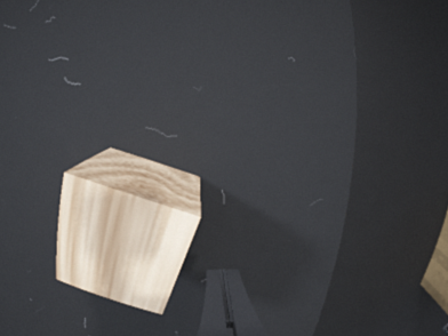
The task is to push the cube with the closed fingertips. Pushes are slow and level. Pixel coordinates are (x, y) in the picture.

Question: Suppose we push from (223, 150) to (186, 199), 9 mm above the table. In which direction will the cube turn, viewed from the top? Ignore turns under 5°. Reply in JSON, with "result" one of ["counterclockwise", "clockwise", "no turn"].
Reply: {"result": "clockwise"}

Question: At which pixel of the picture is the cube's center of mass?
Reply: (131, 224)

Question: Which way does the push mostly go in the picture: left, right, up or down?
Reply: down
